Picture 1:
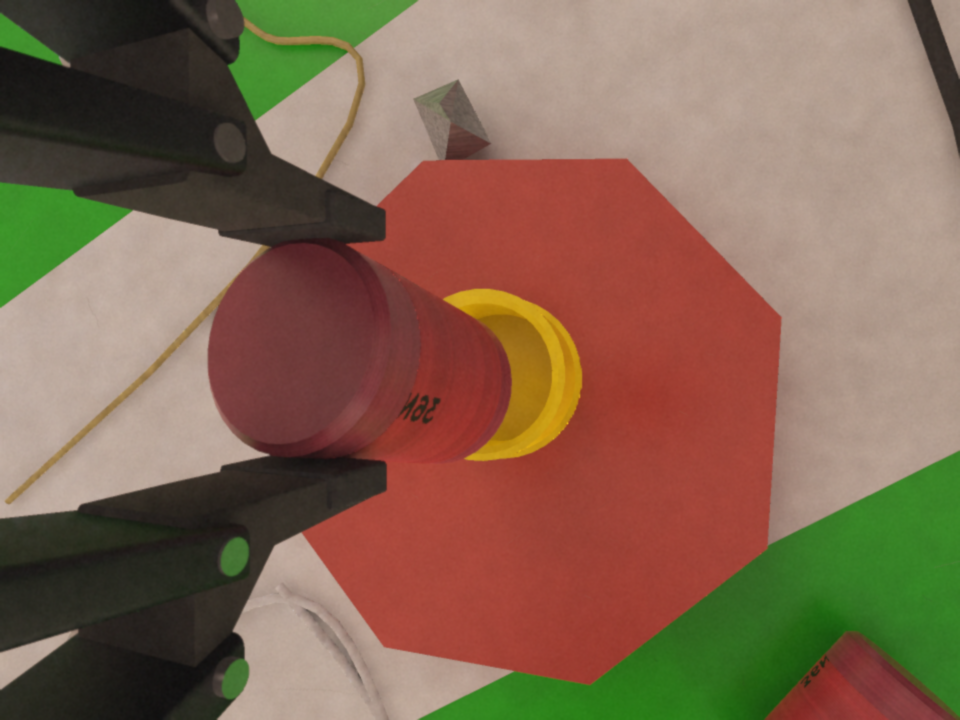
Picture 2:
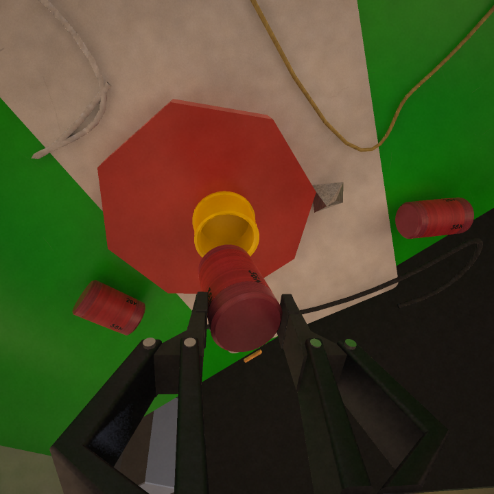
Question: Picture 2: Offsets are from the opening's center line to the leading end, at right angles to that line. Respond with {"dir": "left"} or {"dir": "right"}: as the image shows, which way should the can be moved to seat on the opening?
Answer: {"dir": "right"}
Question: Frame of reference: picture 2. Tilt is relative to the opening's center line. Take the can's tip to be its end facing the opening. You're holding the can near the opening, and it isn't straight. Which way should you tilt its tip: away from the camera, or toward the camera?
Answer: toward
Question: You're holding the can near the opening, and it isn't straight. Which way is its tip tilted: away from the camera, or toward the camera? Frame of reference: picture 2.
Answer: away
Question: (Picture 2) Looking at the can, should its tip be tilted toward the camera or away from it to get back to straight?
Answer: toward
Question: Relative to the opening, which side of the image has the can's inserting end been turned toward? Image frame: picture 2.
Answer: Left
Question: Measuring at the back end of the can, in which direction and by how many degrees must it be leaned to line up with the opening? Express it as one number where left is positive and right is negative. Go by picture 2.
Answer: +8°
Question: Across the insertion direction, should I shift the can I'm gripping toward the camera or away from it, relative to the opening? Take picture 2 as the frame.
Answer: I should shift it away from the camera.
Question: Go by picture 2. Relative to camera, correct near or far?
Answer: Far
